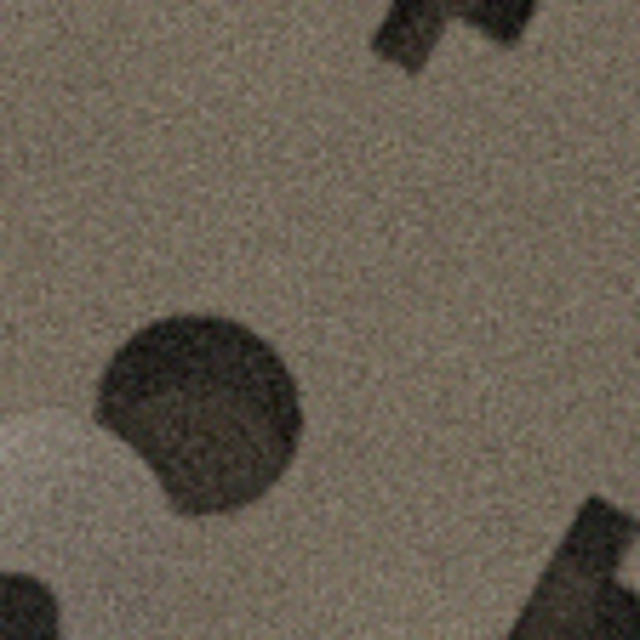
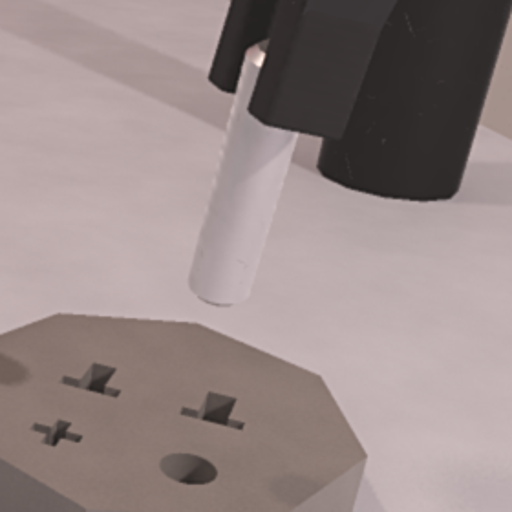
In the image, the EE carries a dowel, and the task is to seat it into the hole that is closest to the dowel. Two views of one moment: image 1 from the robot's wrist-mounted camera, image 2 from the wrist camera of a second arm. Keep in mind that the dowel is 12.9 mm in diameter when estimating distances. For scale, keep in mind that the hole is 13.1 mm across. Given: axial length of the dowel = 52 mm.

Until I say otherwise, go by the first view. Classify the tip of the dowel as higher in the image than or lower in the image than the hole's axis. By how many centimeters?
0.12 cm higher
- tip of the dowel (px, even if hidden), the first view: [69, 536]
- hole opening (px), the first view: [197, 415]
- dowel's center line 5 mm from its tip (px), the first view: [28, 556]
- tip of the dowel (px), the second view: [216, 292]
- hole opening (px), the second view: [188, 468]
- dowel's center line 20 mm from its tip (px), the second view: [240, 208]
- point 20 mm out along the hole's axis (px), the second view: [203, 390]
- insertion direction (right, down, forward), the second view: [-0.09, 0.88, 0.46]
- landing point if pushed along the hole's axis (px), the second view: [182, 468]
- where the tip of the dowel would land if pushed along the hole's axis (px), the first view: [199, 397]
